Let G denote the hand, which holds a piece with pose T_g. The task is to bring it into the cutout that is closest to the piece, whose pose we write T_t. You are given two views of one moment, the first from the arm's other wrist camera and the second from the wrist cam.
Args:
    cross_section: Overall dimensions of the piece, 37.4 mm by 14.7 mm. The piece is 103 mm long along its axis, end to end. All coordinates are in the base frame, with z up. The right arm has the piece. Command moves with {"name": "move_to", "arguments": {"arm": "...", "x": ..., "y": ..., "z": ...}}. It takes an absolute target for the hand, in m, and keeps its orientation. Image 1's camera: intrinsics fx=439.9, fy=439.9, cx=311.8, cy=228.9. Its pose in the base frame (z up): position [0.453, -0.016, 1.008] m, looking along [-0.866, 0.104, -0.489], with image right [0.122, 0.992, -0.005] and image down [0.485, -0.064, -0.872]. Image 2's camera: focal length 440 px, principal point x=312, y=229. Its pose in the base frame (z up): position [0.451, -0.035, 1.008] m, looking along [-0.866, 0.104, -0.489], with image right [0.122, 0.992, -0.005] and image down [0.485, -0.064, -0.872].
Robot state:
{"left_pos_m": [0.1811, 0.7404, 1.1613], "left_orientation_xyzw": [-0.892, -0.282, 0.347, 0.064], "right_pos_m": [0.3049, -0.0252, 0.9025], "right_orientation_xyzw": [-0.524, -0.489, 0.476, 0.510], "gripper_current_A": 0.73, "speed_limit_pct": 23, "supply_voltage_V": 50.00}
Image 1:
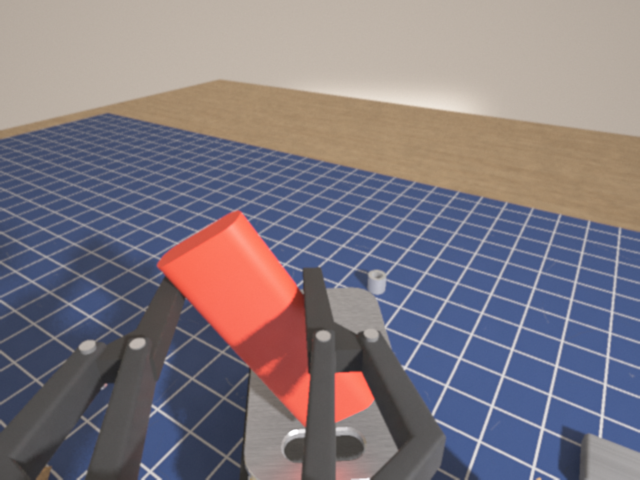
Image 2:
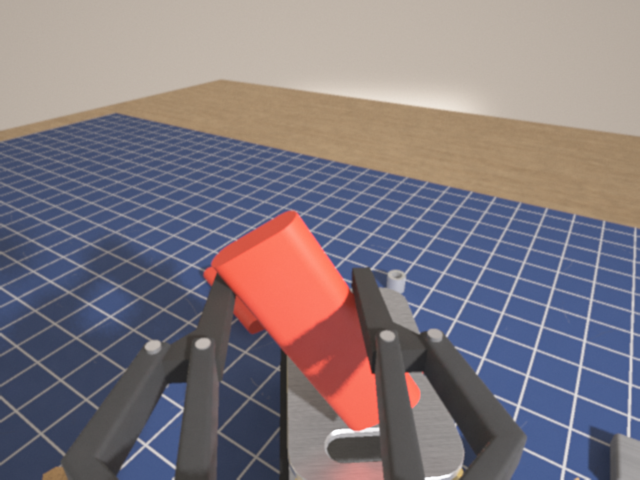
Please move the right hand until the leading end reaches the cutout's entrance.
{"name": "move_to", "arguments": {"arm": "right", "x": 0.3109, "y": -0.0328, "z": 0.8852}}
